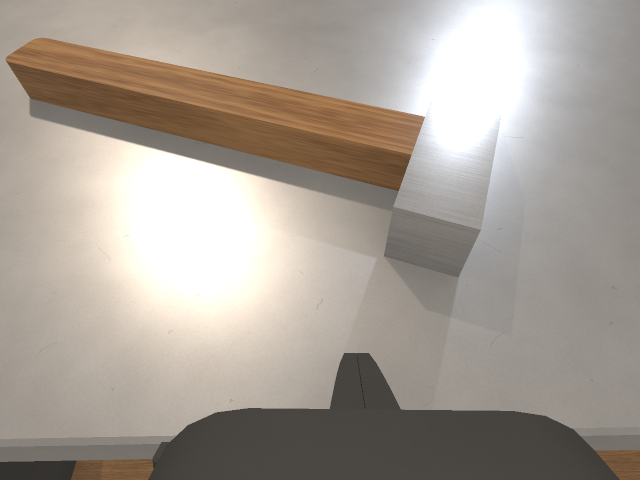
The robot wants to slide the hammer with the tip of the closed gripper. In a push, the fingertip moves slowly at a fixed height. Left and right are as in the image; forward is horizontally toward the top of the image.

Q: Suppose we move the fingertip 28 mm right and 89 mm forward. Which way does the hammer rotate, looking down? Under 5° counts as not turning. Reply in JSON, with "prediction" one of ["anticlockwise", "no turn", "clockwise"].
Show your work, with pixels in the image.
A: The push goes from (356, 363) to (406, 181).
In the image, it goes mostly up.
The center of mass is at (417, 155). Projected to the push's height, it's at (414, 169).
The push's line passes through the center of mass.
Pushing up, through the center of mass, slides it with almost no turn.
Answer: {"prediction": "no turn"}
